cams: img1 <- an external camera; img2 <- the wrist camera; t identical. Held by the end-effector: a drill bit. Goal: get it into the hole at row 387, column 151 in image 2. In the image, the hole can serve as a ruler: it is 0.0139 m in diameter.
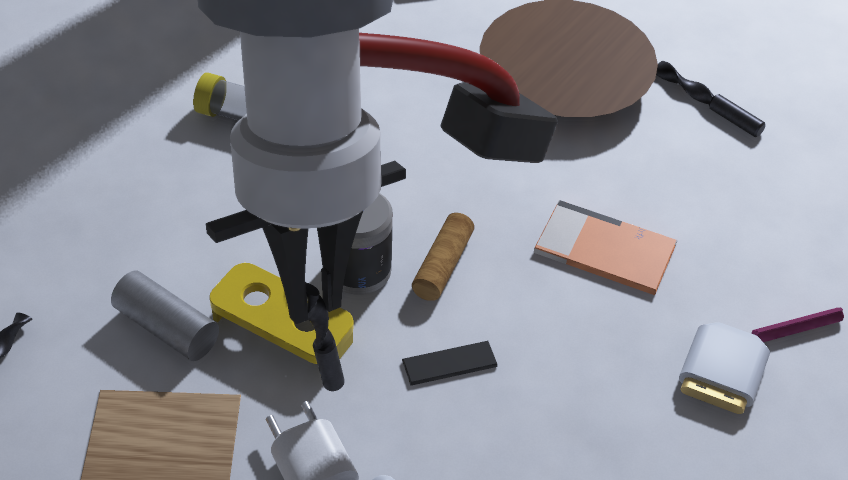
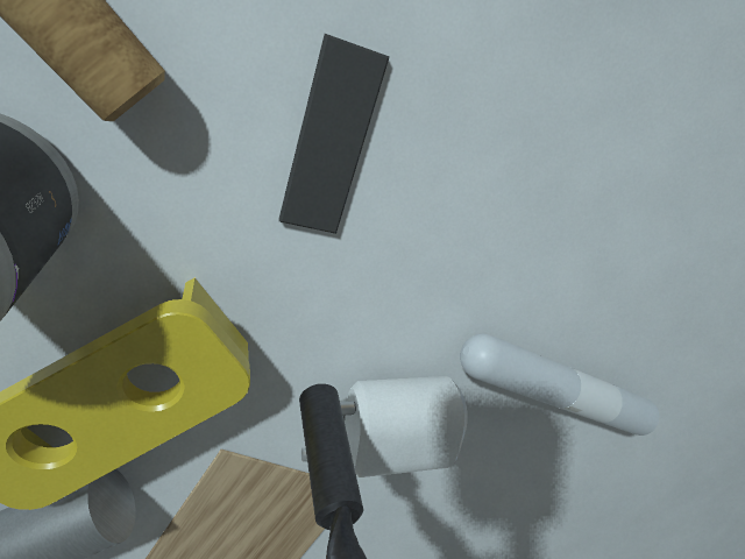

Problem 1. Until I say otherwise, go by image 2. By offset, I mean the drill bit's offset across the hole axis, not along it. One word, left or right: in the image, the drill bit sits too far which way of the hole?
right

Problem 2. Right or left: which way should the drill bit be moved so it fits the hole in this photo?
left

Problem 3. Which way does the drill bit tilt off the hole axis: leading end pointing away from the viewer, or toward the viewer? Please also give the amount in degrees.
Toward, 7°

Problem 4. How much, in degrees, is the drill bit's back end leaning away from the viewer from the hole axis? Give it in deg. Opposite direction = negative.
7

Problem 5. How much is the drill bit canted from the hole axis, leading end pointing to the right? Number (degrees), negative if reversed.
0

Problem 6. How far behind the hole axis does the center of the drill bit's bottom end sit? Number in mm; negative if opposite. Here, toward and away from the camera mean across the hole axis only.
4

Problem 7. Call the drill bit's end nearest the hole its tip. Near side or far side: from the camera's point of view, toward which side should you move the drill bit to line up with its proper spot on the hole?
Near side
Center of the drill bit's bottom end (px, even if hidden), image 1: [333, 382]
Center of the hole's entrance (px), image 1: [306, 319]
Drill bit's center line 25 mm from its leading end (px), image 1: [327, 356]
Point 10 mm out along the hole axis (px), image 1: [306, 308]
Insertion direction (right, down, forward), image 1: [-0.03, 0.65, 0.76]
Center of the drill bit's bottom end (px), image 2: [318, 394]
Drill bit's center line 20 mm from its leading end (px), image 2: [329, 455]
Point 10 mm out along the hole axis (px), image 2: [144, 415]
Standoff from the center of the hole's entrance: 2 mm
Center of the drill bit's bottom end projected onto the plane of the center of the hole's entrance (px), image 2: [317, 390]
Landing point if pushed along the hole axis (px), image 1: [334, 385]

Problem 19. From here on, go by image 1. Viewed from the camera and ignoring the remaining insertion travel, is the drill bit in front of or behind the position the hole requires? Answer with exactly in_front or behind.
in_front
